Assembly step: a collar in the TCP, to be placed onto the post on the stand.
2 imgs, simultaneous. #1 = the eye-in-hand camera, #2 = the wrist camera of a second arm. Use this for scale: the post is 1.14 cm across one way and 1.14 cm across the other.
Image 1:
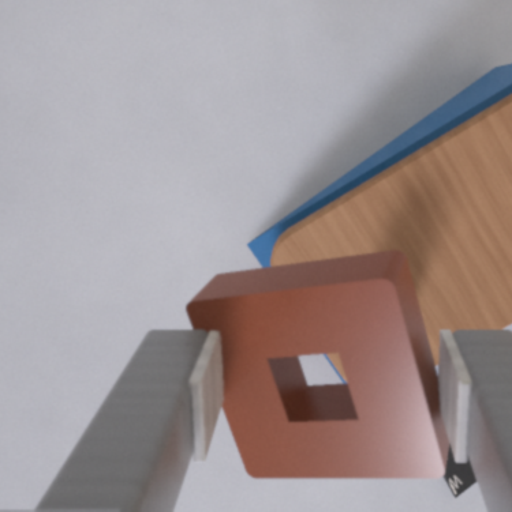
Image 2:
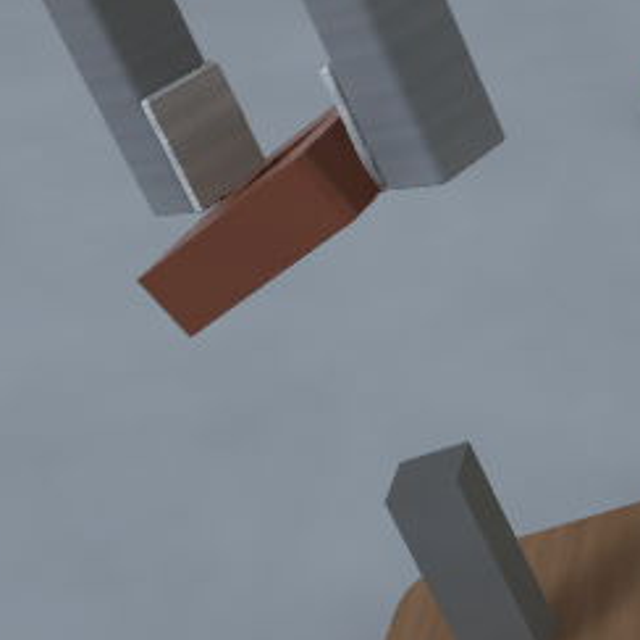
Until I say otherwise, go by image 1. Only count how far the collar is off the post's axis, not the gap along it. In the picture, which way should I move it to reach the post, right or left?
right
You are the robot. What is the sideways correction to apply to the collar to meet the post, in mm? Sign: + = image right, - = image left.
+16.2 mm
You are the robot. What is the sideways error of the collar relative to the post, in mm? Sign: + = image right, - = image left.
-16.2 mm
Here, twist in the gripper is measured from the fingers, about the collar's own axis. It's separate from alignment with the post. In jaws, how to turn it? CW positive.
+16°
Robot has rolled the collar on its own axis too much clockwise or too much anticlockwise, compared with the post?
clockwise
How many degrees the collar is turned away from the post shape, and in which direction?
17° clockwise
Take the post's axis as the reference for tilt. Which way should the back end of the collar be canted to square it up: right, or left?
It should be canted right.
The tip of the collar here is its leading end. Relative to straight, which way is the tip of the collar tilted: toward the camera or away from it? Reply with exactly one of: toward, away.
toward
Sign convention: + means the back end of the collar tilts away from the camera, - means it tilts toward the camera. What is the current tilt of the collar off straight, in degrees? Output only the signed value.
+4
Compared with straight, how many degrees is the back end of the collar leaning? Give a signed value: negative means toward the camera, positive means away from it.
+4°
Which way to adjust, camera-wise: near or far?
Far.
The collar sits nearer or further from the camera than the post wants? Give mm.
Nearer, 22.1 mm.
